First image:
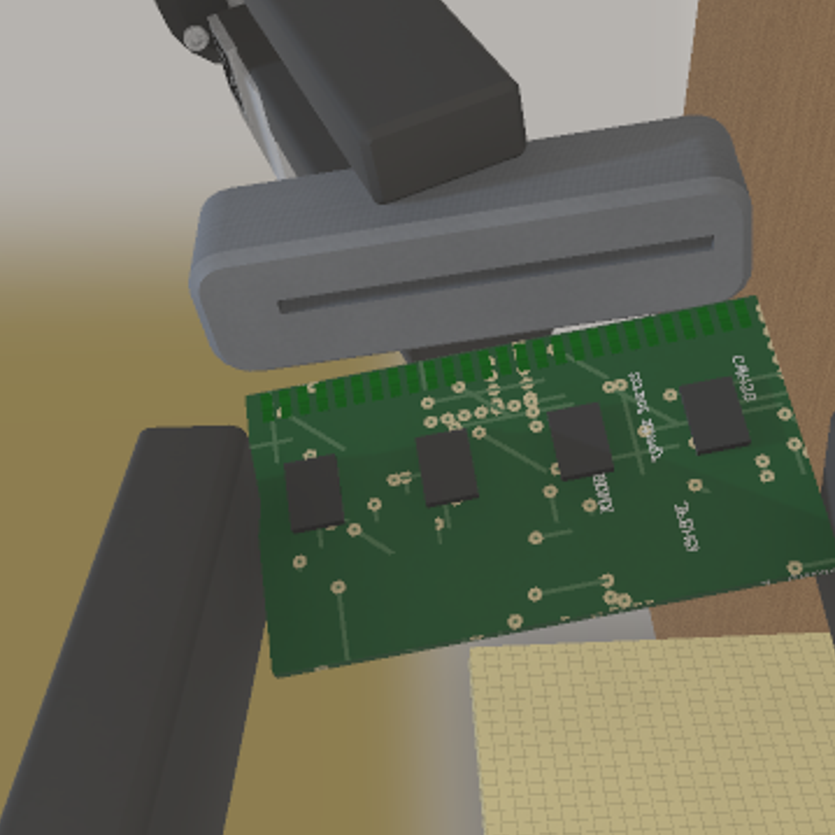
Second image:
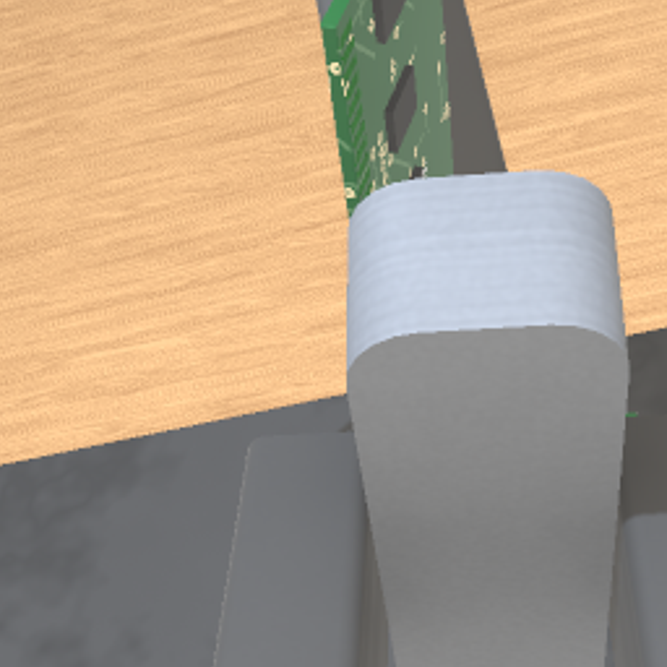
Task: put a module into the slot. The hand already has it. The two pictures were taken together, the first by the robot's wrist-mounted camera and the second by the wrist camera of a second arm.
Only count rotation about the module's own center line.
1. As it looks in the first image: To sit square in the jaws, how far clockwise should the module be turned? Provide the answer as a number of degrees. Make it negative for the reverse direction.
3

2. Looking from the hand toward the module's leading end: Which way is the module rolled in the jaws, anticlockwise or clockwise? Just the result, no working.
anticlockwise

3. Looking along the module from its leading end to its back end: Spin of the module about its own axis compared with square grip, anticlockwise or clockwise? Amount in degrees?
3° clockwise

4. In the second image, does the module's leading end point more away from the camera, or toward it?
toward
